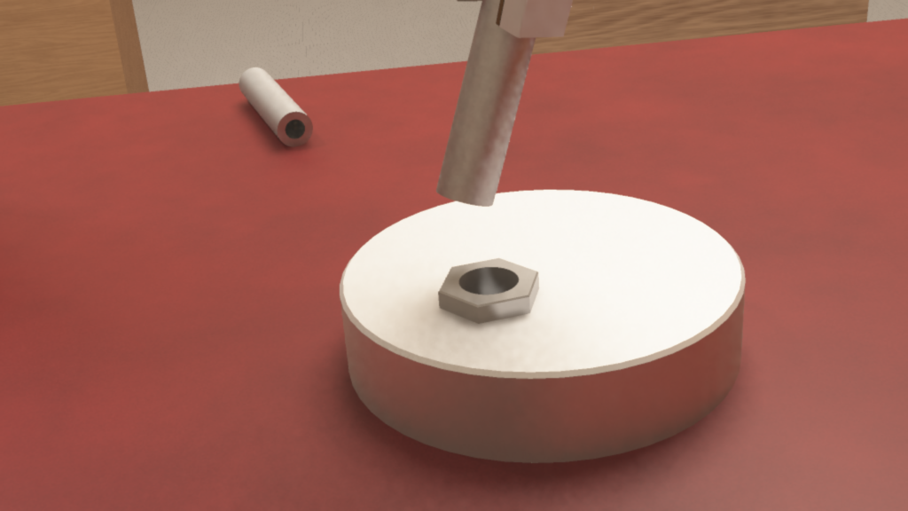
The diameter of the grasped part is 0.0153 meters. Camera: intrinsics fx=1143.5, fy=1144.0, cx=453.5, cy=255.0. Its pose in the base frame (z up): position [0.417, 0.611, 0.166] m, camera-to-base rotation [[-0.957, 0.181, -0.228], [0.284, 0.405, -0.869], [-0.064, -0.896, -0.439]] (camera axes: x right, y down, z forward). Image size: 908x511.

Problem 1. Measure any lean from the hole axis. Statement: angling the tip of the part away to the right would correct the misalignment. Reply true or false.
true
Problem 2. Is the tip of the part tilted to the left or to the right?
The tip is tilted to the left.
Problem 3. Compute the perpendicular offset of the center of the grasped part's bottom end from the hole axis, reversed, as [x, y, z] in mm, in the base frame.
[-1.5, 12.9, 0.0]
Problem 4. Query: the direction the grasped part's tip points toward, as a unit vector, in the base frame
[0.34, 0.10, -0.94]
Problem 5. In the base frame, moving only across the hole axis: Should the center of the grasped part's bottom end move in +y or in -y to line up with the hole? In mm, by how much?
12.9 mm +y
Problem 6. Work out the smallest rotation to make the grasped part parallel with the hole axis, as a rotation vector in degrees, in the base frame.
[-6, 20, 0]
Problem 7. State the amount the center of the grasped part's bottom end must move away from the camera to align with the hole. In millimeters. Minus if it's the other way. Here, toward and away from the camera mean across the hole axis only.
-12.0
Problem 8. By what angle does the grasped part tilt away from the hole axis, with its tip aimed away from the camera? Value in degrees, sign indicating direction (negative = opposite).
-11.5
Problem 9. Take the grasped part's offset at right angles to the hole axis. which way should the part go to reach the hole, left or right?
right
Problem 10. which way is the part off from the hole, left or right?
left
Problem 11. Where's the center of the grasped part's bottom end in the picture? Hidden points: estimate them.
[464, 197]
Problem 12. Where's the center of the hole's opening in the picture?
[488, 280]
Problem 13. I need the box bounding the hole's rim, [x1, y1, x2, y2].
[458, 266, 518, 294]
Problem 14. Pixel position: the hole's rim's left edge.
[458, 282]
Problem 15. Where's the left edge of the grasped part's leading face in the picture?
[436, 190]
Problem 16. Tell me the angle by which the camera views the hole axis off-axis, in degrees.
62.6
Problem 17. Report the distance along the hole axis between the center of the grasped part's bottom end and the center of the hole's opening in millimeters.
18.6 mm
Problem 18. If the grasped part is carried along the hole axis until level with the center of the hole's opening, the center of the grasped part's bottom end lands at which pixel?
[468, 261]
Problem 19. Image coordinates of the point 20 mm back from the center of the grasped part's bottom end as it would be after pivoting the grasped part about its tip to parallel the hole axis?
[459, 124]
